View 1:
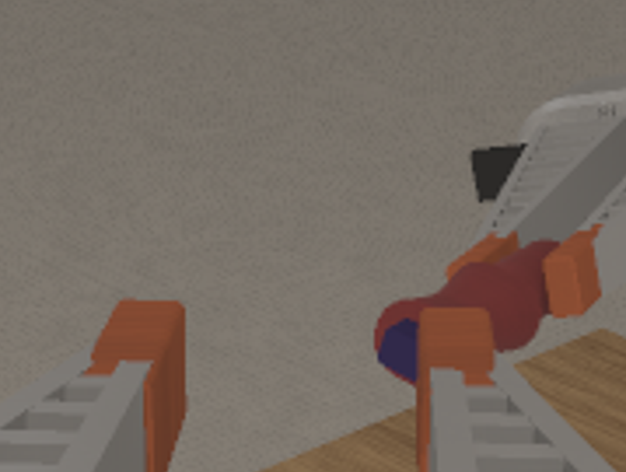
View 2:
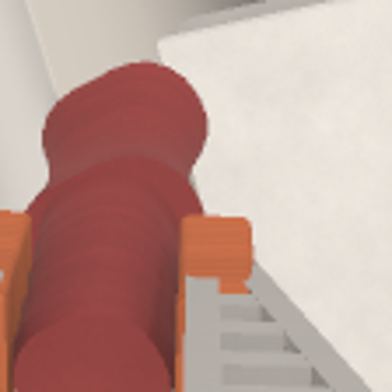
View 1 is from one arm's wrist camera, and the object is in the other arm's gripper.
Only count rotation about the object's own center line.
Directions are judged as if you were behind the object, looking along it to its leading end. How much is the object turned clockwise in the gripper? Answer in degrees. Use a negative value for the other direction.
-29.7
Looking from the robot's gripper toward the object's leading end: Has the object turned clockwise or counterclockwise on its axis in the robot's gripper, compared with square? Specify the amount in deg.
Counterclockwise, 29.7 degrees
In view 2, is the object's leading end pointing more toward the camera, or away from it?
Away
